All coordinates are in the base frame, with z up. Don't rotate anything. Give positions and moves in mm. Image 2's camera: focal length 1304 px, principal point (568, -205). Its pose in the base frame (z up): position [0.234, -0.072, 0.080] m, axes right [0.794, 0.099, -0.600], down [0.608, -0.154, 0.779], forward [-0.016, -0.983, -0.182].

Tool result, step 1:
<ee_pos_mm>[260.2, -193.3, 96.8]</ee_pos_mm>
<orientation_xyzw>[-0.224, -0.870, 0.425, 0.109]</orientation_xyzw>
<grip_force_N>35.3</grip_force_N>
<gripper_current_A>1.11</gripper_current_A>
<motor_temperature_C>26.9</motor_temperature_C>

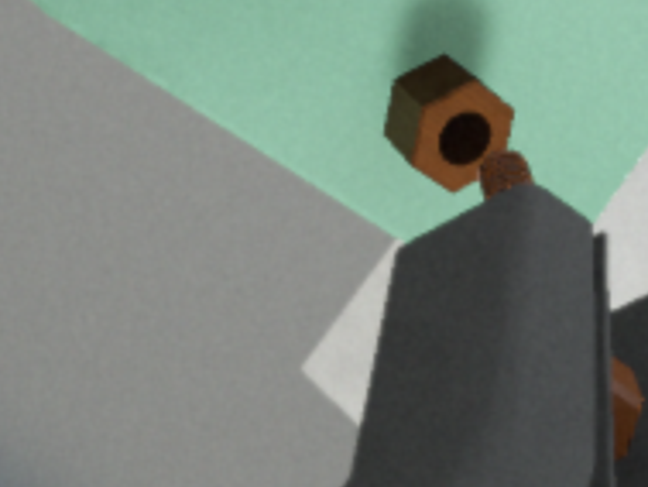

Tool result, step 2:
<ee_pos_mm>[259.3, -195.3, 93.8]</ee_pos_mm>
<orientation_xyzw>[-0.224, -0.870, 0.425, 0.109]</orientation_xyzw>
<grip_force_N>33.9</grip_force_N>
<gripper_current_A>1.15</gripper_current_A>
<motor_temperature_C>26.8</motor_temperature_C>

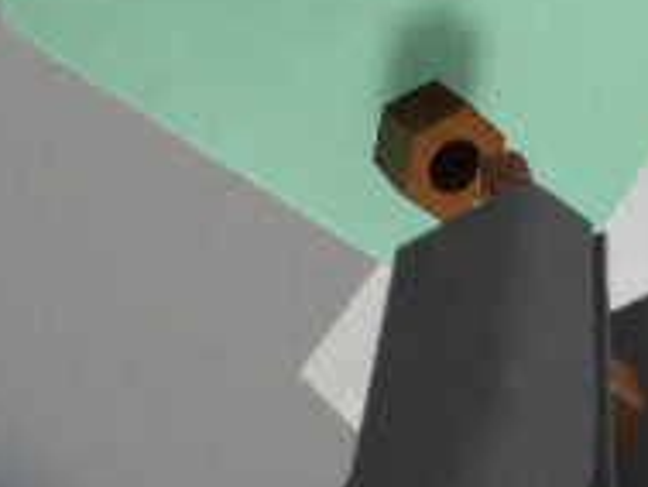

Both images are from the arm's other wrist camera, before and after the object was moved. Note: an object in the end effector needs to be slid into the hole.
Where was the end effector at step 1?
[260.2, -193.3, 96.8]
